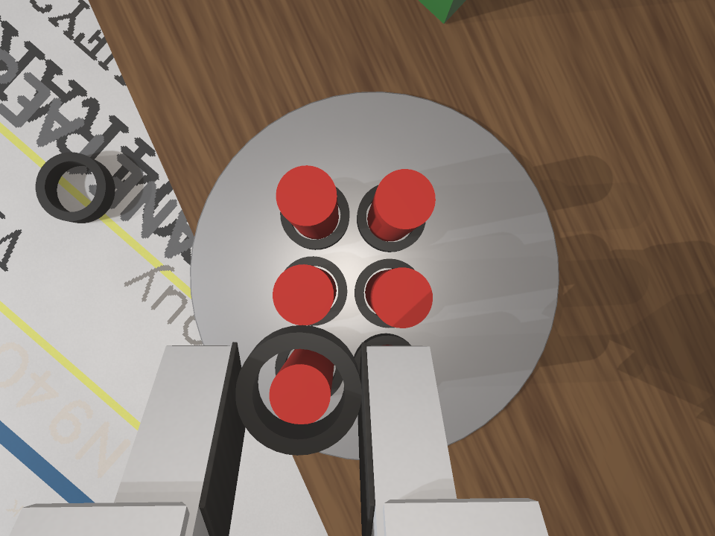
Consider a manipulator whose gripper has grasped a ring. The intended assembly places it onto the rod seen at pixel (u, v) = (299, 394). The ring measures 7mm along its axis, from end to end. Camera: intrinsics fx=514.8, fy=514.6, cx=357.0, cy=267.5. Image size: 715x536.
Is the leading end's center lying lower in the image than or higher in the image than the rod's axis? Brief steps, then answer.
Leading end at [301, 382], rod at [299, 394]
Gap along the axis ≈ 30.6 mm
Pushed straight on, it lands at [311, 358]
Its miss has a component of 36.3 px up in the image
Scale that way ≈ 3.85 px/mm
Offset = 36.3 / 3.85 = 9.4 mm
=> Higher
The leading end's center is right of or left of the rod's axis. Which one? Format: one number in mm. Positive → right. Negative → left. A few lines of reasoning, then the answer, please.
Leading end at [301, 382], rod at [299, 394]
Gap along the axis ≈ 30.6 mm
Pushed straight on, it lands at [311, 358]
Its miss has a component of 11.2 px right
Scale that way ≈ 3.84 px/mm
Offset = 11.2 / 3.84 = 2.9 mm
=> 2.9
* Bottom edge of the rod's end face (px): [299, 425]
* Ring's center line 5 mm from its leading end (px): [299, 390]
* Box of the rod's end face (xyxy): [269, 364, 330, 425]
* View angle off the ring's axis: 17°
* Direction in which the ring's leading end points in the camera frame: [-0.05, -0.08, 1.00]
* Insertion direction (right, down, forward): [-0.03, 0.02, 1.00]
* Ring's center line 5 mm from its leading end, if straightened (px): [299, 387]
